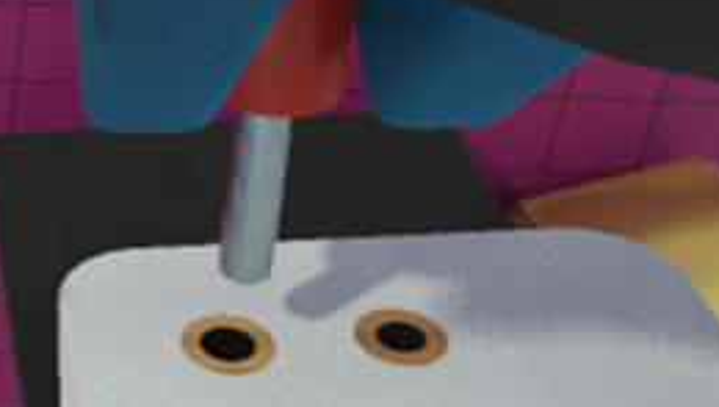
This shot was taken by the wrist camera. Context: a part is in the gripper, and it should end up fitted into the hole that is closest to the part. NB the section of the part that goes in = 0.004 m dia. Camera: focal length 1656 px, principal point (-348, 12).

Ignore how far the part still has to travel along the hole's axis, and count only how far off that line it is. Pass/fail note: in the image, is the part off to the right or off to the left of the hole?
Off to the right

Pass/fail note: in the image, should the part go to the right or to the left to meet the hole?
To the left

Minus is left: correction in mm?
-1 mm

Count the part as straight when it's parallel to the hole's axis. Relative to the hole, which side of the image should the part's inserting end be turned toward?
Right

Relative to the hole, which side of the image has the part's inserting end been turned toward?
Left
